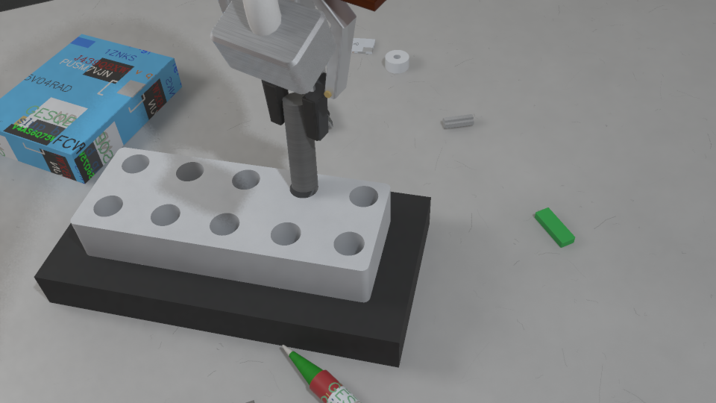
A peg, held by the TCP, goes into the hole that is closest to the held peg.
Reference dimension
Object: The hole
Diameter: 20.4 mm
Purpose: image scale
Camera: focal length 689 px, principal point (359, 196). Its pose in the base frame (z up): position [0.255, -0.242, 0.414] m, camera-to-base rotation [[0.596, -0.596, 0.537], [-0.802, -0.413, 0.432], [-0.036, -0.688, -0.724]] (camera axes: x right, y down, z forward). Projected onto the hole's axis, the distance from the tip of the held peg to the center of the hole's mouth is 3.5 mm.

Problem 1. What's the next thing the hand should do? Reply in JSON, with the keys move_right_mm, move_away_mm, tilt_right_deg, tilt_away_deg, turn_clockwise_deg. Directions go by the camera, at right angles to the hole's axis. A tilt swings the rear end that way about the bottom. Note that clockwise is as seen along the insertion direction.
{"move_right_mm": -0.9, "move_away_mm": 0.3, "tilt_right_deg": -2, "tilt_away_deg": -10, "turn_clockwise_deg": 0}
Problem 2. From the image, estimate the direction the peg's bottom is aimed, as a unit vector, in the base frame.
[-0.14, -0.10, -0.98]
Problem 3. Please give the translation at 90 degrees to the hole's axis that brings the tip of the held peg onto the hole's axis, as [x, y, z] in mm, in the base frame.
[-0.5, 0.9, 0.0]
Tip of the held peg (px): (304, 184)
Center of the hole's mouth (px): (303, 187)
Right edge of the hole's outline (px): (318, 185)
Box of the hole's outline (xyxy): [289, 177, 318, 198]
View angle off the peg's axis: 55°
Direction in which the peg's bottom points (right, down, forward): [0.03, 0.80, 0.59]
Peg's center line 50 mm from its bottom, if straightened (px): (297, 130)
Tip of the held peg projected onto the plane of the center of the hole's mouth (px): (305, 187)
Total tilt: 10°
